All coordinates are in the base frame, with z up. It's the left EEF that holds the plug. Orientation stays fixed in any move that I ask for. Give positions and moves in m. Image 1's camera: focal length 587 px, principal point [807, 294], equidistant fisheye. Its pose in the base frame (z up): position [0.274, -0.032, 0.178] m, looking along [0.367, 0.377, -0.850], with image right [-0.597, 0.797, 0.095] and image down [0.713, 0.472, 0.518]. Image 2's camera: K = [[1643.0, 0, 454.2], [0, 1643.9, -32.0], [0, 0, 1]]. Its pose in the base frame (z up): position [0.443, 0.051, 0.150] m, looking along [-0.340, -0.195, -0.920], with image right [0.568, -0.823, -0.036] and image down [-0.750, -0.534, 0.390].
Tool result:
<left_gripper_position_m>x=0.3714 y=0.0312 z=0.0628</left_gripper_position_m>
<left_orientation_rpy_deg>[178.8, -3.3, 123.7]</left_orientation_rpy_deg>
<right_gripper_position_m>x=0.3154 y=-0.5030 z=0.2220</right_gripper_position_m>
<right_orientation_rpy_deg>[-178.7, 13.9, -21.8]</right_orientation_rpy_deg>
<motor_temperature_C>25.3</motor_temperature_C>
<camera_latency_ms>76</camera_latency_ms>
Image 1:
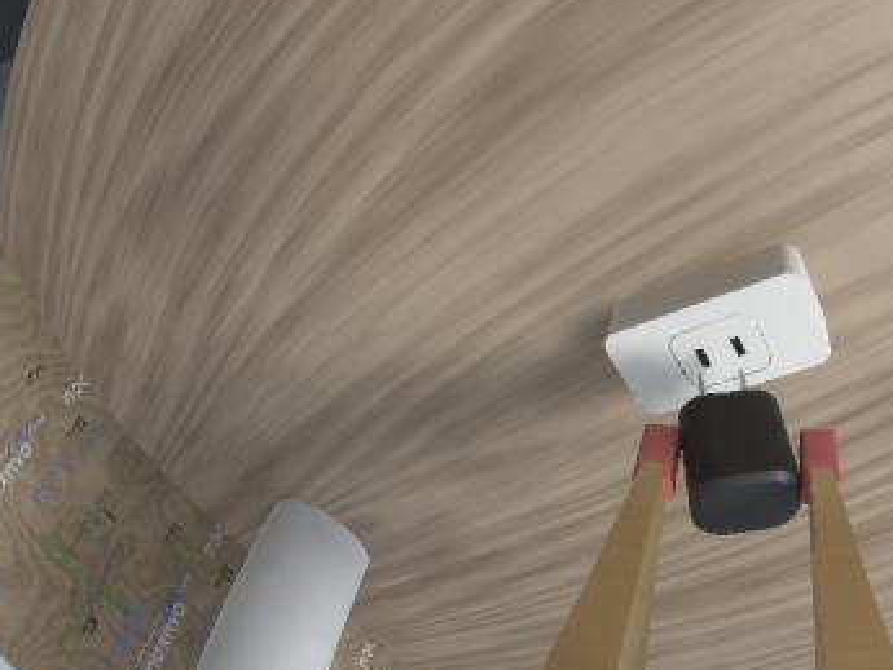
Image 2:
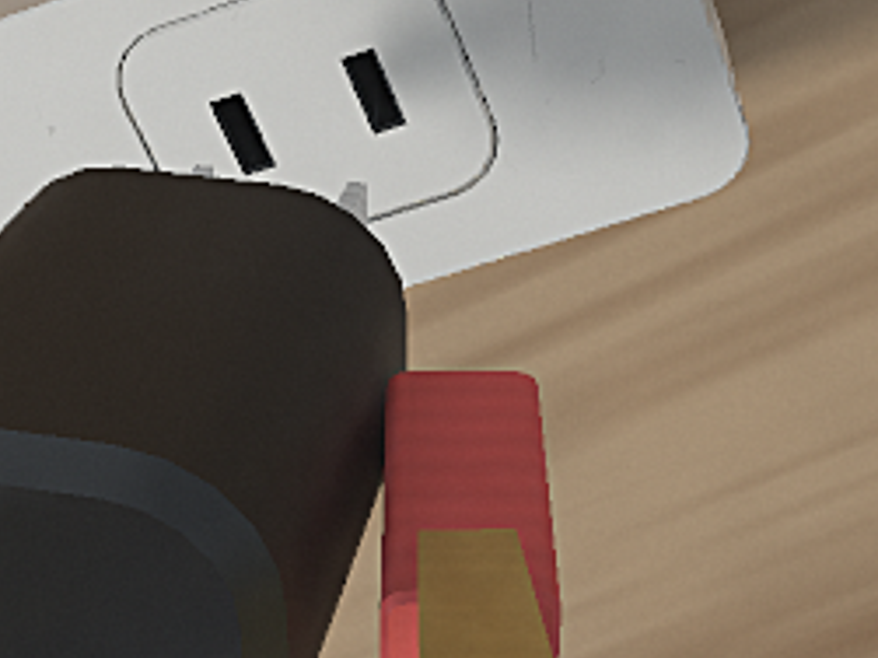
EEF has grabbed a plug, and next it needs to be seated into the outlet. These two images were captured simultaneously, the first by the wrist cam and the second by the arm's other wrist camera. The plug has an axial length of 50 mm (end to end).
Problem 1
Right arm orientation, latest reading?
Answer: [-178.7, 13.9, -21.8]

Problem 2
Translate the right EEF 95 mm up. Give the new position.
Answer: x=0.3154 y=-0.5030 z=0.3170
